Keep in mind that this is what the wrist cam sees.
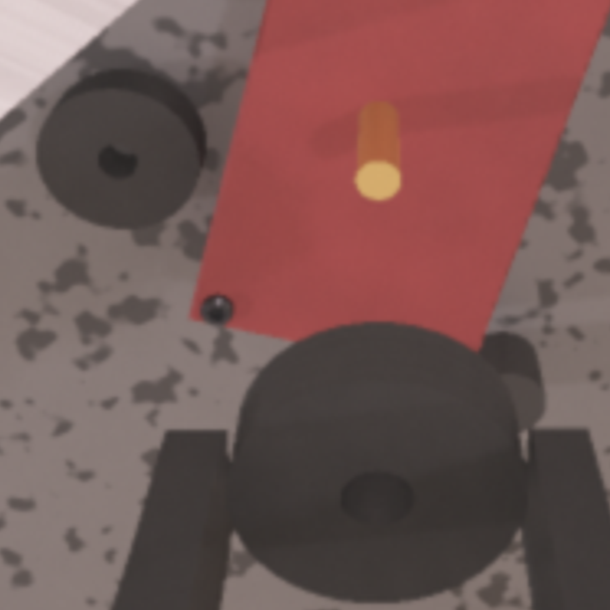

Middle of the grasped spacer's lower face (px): (377, 431)
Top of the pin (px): (378, 180)
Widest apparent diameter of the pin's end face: 44 px
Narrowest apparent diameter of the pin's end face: 38 px
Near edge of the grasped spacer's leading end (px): (378, 319)
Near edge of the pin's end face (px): (378, 161)
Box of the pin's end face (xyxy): [356, 161, 400, 199]
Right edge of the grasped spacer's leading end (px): (517, 431)
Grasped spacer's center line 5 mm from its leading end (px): (377, 466)
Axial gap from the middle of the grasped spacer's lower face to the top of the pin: 51.0 mm
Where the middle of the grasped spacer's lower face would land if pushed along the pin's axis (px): (379, 193)
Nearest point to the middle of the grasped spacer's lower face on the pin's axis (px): (376, 416)
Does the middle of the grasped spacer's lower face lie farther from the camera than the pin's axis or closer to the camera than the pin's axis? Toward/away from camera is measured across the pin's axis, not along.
Farther
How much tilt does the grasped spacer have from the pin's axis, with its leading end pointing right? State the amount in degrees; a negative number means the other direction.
0
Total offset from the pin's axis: 2.5 mm
